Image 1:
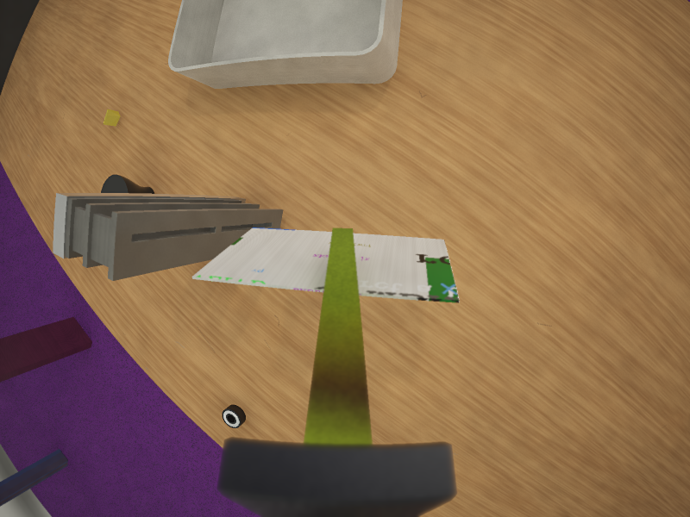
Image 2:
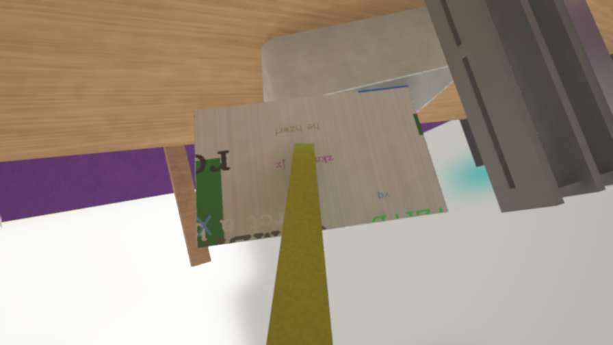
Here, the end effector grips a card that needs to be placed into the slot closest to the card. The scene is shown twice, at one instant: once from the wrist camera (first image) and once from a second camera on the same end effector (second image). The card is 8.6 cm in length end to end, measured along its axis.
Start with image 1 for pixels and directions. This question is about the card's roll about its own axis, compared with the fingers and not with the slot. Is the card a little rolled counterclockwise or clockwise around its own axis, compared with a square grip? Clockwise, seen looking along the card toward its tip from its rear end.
Clockwise
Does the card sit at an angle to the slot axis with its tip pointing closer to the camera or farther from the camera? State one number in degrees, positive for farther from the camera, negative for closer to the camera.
-5
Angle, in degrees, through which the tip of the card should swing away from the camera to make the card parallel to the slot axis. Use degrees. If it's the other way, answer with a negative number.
5
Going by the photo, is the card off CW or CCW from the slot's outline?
It's off 14° CCW.
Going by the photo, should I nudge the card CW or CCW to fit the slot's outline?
Nudge it 14° CW.
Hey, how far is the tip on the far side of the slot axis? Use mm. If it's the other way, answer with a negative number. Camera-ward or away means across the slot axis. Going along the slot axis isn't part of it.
-2.9
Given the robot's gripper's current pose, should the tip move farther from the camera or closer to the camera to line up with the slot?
Farther
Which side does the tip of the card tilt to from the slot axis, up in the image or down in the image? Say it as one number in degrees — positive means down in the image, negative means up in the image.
11
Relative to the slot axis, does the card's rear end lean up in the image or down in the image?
Up
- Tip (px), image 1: (226, 249)
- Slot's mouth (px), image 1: (179, 233)
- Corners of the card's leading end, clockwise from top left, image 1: (193, 274), (251, 228), (251, 230), (194, 277)
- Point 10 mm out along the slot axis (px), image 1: (195, 238)
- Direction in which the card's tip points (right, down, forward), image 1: [-0.99, -0.07, 0.15]
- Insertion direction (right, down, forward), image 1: [-0.94, -0.25, 0.25]
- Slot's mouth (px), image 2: (487, 120)
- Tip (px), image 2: (426, 143)
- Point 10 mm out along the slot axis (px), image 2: (466, 125)
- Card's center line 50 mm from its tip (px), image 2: (294, 161)
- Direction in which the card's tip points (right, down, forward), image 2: [0.99, -0.13, 0.06]
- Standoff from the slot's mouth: 29.0 mm
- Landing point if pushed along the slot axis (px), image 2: (489, 127)
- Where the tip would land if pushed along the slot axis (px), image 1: (174, 233)
